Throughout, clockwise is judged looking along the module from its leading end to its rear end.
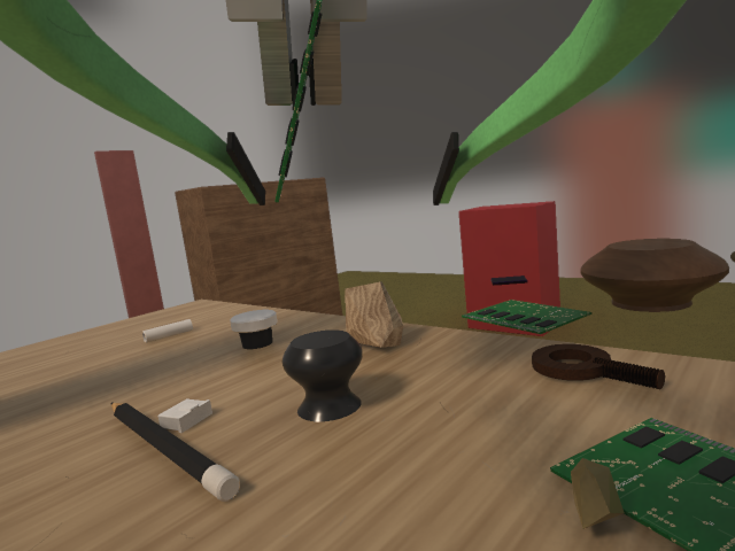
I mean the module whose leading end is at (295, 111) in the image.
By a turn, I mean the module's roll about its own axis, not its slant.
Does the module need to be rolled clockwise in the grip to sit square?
No

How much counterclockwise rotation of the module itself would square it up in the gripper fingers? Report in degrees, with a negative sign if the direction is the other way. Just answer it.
+16
